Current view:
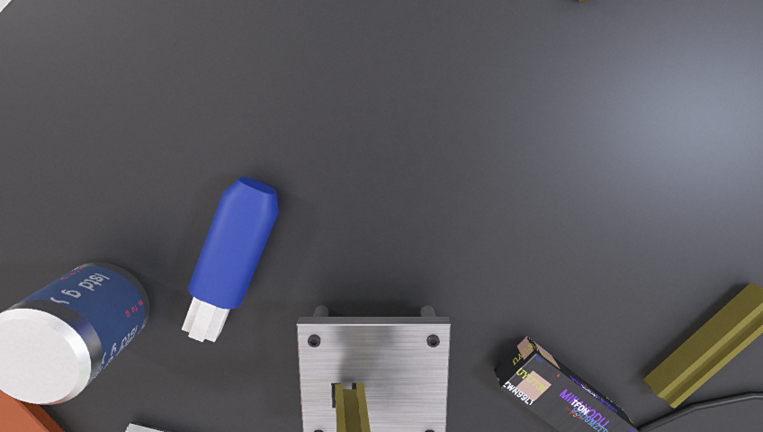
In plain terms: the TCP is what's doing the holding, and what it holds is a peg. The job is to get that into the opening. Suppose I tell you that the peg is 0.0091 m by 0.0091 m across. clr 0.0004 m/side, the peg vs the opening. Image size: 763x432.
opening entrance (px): (346, 395)
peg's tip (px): (349, 394)
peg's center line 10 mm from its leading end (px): (351, 415)
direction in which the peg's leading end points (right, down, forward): [-0.13, -0.26, 0.96]
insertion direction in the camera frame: [0.00, -0.28, 0.96]
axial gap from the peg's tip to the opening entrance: 3.4 mm
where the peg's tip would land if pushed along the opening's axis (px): (350, 387)
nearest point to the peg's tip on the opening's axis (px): (345, 402)
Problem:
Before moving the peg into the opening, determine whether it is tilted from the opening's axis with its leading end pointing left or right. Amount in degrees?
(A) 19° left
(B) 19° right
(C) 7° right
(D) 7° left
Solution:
D
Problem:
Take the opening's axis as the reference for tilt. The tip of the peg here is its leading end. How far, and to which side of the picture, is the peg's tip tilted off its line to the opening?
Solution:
7° to the left
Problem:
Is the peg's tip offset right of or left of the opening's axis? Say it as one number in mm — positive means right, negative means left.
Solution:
0.9
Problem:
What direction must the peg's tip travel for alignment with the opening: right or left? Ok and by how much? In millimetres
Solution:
left, 0.9 mm
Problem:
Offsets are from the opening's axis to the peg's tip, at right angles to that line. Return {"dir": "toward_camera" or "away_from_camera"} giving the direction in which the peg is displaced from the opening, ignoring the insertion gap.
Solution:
{"dir": "toward_camera"}
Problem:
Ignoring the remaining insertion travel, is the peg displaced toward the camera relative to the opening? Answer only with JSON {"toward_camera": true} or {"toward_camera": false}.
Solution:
{"toward_camera": true}
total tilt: 7°
